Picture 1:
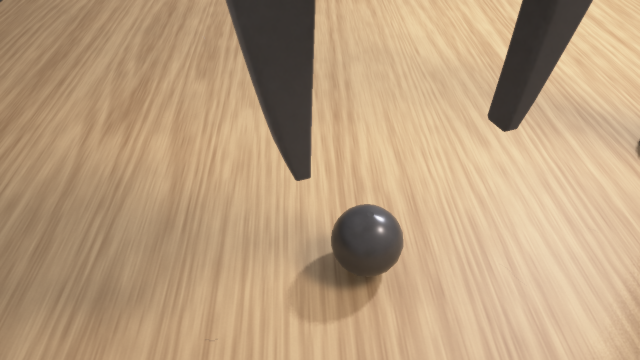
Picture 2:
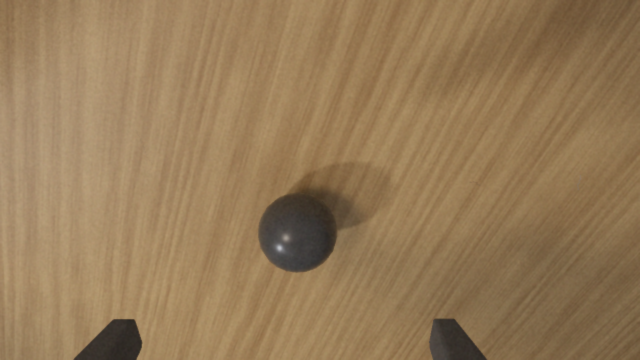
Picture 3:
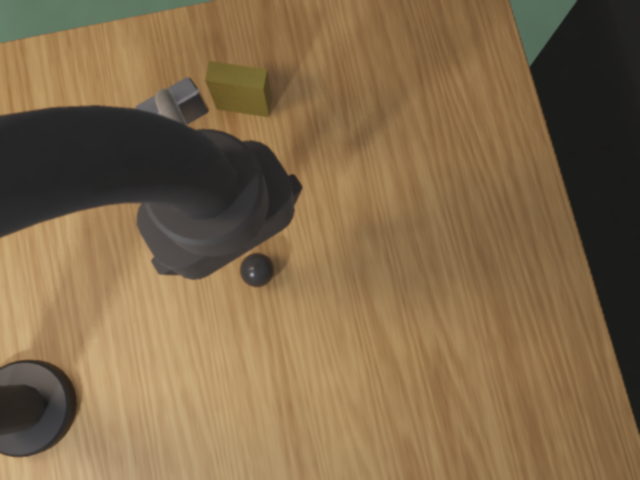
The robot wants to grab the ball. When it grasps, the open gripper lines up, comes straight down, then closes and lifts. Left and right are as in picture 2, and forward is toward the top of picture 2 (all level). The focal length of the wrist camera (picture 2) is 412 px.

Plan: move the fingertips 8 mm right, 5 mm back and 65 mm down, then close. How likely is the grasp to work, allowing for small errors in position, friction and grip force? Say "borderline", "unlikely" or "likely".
borderline
